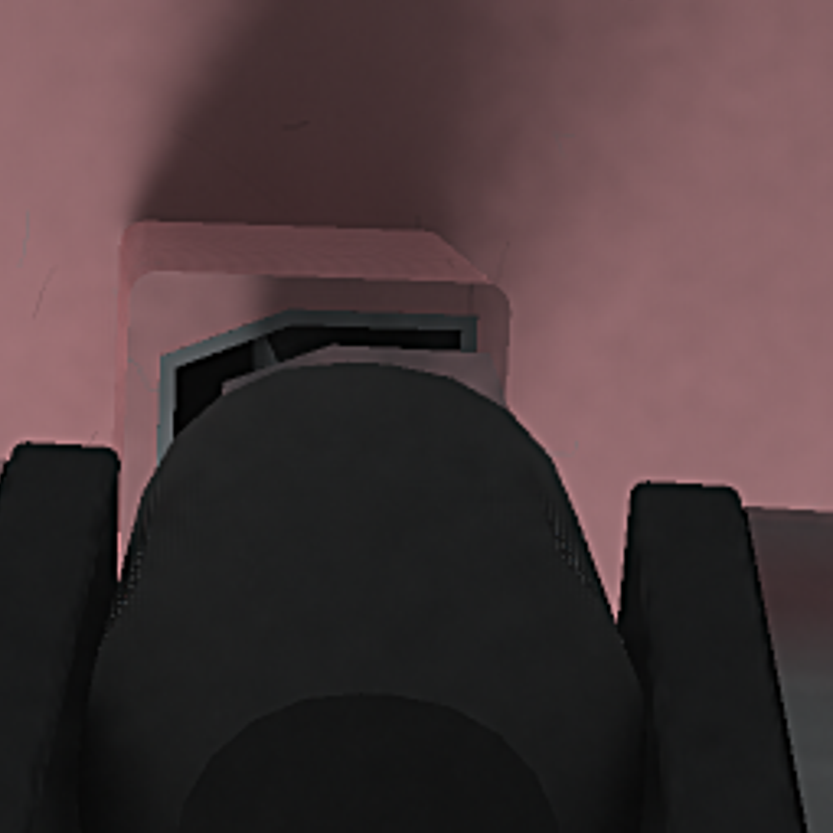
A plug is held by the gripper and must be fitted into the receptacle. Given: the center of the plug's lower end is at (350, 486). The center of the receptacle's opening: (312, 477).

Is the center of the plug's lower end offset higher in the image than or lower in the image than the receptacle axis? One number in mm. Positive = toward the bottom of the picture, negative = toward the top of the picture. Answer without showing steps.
0

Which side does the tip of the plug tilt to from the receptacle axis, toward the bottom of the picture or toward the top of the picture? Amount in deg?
up, 1 deg

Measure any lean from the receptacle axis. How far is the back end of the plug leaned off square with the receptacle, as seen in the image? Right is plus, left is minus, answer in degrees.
-5°

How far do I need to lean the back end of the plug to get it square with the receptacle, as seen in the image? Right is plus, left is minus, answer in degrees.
5°

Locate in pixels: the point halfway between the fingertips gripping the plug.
(365, 609)

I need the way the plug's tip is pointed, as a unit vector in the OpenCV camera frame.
[0.03, -0.19, 0.98]

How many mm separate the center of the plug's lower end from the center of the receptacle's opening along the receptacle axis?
Can't tell exactly from nearly end-on: about 0 to 11 mm. A look from the side would settle it.

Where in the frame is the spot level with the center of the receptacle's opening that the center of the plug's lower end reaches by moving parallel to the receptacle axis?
(343, 473)

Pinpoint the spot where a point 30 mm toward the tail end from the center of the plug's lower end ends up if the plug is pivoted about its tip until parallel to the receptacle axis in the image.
(490, 768)
